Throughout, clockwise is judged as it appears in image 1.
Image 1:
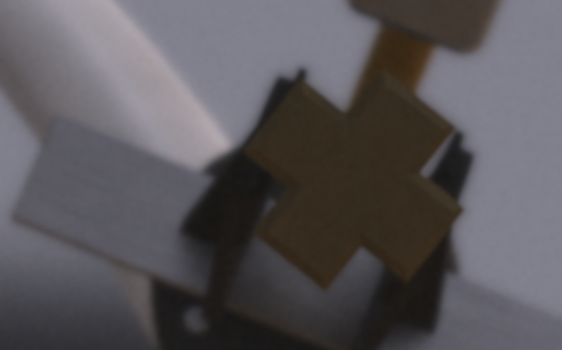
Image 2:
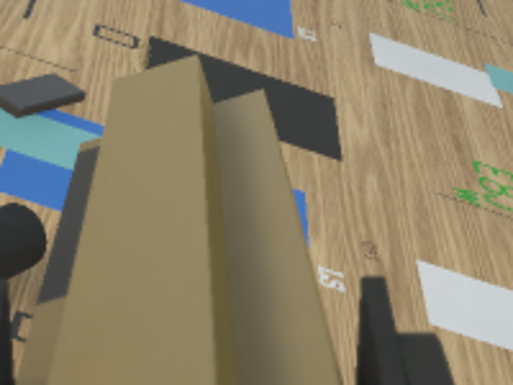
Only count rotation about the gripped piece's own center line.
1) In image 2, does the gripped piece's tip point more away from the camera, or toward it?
away
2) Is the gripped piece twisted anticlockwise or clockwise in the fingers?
clockwise
